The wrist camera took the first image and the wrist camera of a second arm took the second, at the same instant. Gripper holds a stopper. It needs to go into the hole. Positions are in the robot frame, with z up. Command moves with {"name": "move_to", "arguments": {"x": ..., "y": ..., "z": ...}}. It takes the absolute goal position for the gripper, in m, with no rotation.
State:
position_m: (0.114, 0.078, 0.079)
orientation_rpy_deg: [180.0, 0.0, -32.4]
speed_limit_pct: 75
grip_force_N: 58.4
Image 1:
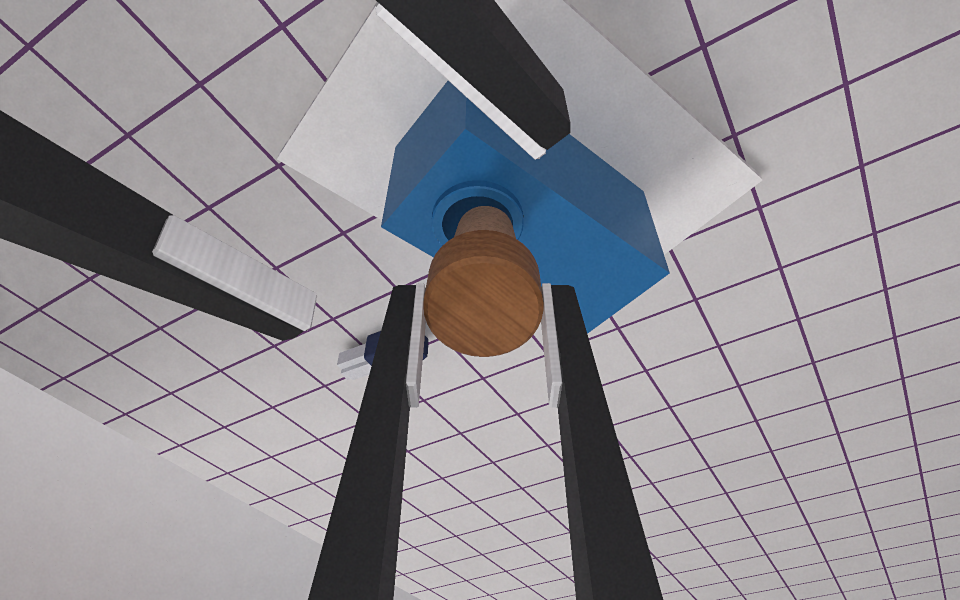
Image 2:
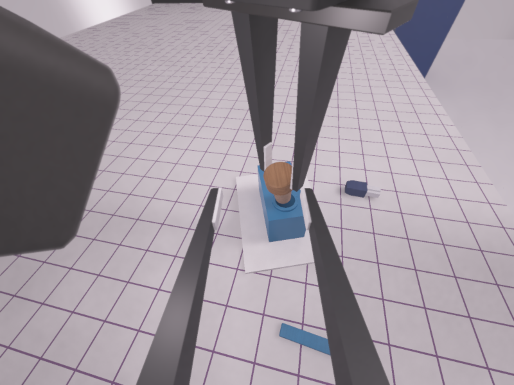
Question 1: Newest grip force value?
58.4 N
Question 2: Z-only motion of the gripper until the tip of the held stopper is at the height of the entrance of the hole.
{"name": "move_to", "arguments": {"x": 0.114, "y": 0.078, "z": 0.075}}
